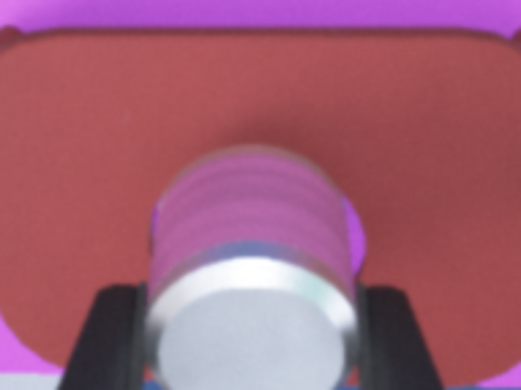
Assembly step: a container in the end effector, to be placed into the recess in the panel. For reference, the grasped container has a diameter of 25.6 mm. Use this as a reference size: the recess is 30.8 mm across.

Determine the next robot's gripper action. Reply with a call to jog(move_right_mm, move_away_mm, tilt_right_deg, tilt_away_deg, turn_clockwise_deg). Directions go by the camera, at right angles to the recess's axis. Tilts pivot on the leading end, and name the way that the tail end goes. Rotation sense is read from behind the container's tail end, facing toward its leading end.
jog(1.3, 6.9, -6, -2, 0)
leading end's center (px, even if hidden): [252, 217]
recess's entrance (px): [255, 249]
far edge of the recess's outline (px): [239, 333]
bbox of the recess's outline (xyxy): [148, 154, 363, 335]
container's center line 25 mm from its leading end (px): [251, 337]
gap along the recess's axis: 2.8 mm
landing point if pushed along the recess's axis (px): [254, 206]
